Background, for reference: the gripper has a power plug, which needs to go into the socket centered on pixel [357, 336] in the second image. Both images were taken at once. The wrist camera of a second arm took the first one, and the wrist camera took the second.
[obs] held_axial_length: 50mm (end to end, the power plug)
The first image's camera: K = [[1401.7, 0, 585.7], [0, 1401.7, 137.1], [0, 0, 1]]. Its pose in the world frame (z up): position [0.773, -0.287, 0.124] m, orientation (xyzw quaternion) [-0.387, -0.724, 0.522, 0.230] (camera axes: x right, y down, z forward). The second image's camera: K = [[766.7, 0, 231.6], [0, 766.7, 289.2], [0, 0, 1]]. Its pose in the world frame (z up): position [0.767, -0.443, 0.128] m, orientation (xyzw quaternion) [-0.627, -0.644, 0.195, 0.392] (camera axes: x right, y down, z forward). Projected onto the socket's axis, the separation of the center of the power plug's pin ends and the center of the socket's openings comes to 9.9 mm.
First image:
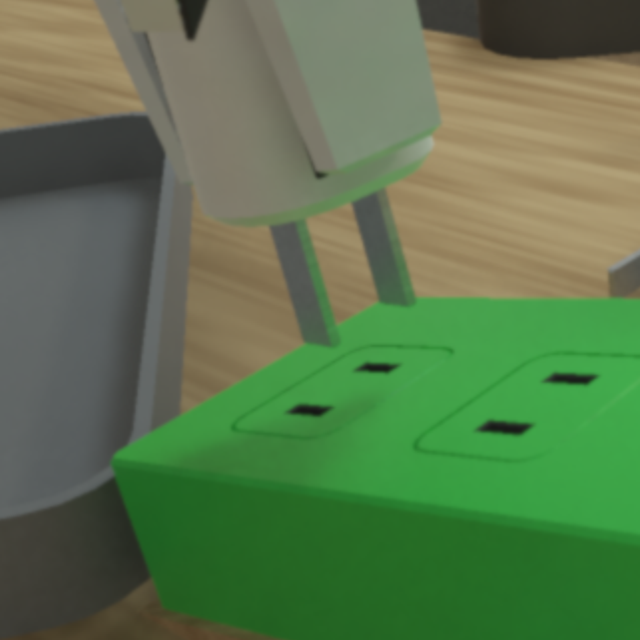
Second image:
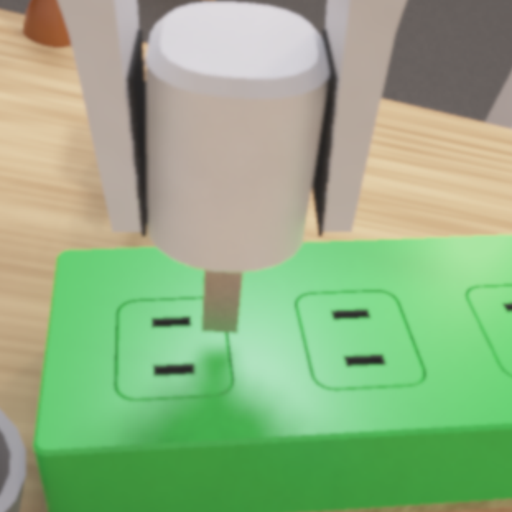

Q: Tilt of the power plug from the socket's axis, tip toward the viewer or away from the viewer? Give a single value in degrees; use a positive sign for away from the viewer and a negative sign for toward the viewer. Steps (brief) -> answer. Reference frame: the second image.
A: If it were straight, the power plug would be seen about 48° from end-on
It's seen about 48° from end-on
Its back end leans 48 - 48 = 0°
=> 0
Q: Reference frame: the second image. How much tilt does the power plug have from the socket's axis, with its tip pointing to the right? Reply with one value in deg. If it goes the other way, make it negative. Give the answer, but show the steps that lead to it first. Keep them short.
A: Tip at [219, 306]
50 mm back along its center line: [239, 39]
If it were straight, that would be at [226, 39]
The difference has a component of 12.1 px to the right
At about 7.17 px/mm, that's 12.1 / 7.17 = 1.7 mm
Its back end leans asin(1.7 / 50) = 2° that way, so its tip points to the left
=> -2
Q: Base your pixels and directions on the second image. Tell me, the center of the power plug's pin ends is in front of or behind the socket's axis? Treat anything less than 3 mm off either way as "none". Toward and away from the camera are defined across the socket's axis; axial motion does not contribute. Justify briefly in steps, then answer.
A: The second image: tip at [219, 306], socket at [357, 336]
The first image: tip at [361, 324], socket at [538, 402]
Let g be the gap along the axis, d the offset away from the second image's camera, and s the offset to the right in the second image
s ≈ -26.2 mm
In the second image it looks 0.5 mm out along the axis: 0.73 g + 0.68 d + 0.08 s = 0.5
In the first image it looks -19.1 mm across the axis (right is positive): 0.86 d + 0.51 s = -19.1
Solving: g = 9.8 mm, d = -6.7 mm
=> In front
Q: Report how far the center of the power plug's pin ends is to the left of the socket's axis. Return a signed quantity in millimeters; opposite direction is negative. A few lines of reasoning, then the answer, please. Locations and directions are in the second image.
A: Tip at [219, 306], socket at [357, 336]
Gap along the axis ≈ 9.9 mm
Pushed straight in, it lands at [218, 345]
Its miss has a component of 137.0 px to the left
Scale that way ≈ 5.24 px/mm
Offset = 137.0 / 5.24 = 26.1 mm
=> 26.1
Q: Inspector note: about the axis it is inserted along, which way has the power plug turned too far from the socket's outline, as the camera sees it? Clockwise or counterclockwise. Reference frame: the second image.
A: clockwise
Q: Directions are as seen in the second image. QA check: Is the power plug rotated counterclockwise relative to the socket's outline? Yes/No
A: No
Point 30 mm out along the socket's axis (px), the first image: [469, 165]
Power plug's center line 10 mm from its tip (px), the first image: [341, 252]
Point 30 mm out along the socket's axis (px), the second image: [381, 208]
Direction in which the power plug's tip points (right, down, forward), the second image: [-0.06, 0.76, 0.65]
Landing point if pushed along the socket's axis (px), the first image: [383, 393]
